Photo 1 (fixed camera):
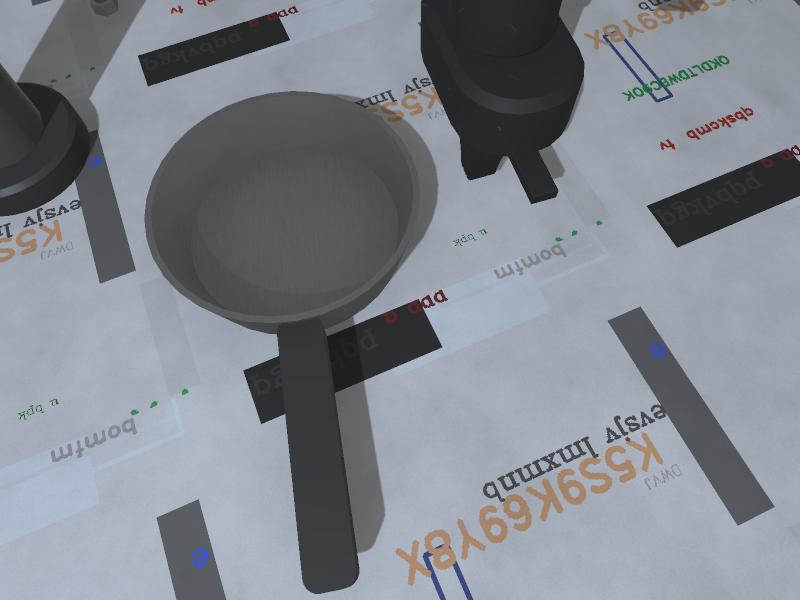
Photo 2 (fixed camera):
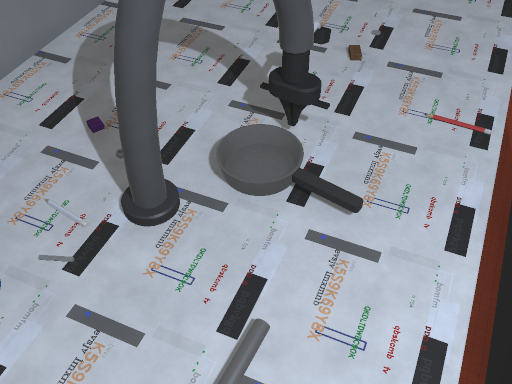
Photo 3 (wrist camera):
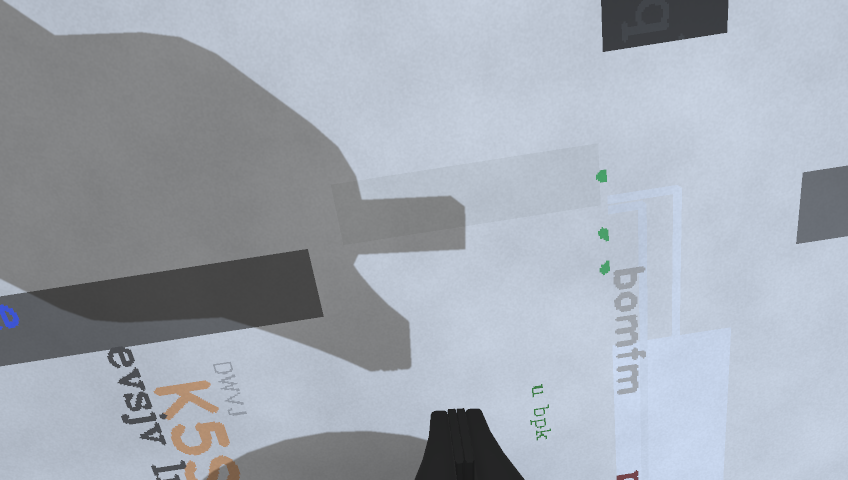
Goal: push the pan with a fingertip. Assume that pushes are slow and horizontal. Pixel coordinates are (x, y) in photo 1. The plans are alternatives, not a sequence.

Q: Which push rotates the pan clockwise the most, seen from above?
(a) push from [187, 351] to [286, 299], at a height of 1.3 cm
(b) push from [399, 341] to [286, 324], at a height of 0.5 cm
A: (b)

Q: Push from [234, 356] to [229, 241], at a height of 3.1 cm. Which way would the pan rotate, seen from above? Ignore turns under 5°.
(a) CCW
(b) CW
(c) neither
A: b

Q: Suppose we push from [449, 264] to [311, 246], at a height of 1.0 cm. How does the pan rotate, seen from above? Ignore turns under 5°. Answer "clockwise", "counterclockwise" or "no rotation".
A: no rotation

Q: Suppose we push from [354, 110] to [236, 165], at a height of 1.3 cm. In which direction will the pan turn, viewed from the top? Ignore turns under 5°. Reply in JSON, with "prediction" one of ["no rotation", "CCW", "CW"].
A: {"prediction": "CCW"}

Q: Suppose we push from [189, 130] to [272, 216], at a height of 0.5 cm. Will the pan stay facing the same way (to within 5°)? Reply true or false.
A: true
